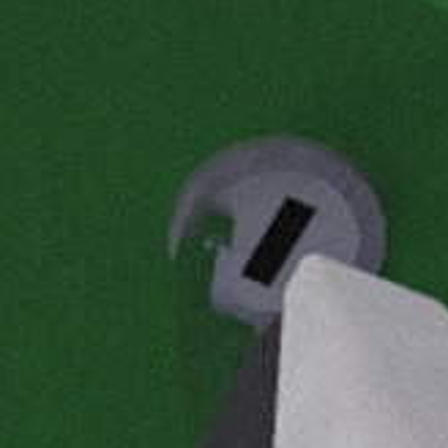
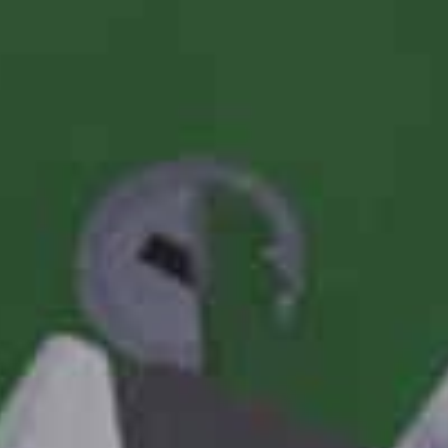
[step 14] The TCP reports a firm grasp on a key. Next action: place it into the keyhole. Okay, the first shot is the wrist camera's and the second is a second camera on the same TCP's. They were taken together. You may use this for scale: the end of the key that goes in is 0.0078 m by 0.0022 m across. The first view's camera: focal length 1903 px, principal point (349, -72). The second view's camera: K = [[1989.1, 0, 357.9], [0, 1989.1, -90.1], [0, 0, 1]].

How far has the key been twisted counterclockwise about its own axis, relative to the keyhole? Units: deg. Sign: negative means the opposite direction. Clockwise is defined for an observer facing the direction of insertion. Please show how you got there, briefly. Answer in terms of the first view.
Across its leading end, its midline runs from (190, 208) to (214, 217)
Matched to the keyhole, that would run from (190, 207) to (214, 217)
So it's rolled about 2° counterclockwise
So: 2
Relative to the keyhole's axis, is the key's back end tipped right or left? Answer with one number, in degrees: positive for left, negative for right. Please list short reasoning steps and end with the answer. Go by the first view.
Leading end at (202, 212)
30 mm back along its center line: (226, 411)
If it were straight, that would be at (209, 430)
The difference has a component of 18.4 px right
At about 14.55 px/mm, that's 18.4 / 14.55 = 1.3 mm
Its back end leans asin(1.3 / 30) = 2° that way, so its leading end points left
So: -2
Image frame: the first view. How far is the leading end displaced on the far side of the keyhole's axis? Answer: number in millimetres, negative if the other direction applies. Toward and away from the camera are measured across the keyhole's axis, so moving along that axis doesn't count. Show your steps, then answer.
The first view: leading end at (202, 212), keyhole at (278, 242)
The second view: leading end at (233, 198), keyhole at (189, 267)
Let g be the gap along the axis, d the offset away from the first view's camera, and s the offset to the right in the first view
s ≈ -6.2 mm
In the first view it looks -3.1 mm out along the axis: 0.51 g + 0.86 d + 0.03 s = -3.1
In the second view it looks 3.5 mm across the axis (right is positive): -1.0 d = 3.5
Solving: g = 0.2 mm, d = -3.5 mm
So: -3.5
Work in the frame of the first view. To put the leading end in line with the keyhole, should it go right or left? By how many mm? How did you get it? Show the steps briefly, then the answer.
Leading end at (202, 212), keyhole at (278, 242)
Gap along the axis ≈ 0.2 mm
Pushed straight in, it lands at (202, 211)
Its miss has a component of 73.4 px left
Scale that way ≈ 11.89 px/mm
Offset = 73.4 / 11.89 = 6.2 mm
So: Right, 6.2 mm
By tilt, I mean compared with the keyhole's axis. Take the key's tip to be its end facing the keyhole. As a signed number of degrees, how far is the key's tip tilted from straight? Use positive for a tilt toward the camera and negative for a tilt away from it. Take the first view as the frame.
-3°
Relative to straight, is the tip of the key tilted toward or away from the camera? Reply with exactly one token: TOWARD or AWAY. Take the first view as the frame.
AWAY
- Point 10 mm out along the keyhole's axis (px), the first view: (284, 306)
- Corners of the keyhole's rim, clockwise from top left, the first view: (286, 195), (317, 209), (269, 287), (238, 274)
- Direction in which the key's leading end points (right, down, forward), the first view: [-0.13, -0.32, 0.94]
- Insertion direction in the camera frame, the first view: [-0.09, -0.36, 0.93]
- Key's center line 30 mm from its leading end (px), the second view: (264, 404)
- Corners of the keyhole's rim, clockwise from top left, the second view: (153, 228), (244, 277), (224, 306), (134, 257)
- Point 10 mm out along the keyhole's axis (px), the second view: (189, 326)
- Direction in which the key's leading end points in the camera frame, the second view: [-0.13, -0.32, 0.94]
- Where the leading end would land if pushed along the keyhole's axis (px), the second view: (233, 197)
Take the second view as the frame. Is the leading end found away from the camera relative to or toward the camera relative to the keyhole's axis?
Toward
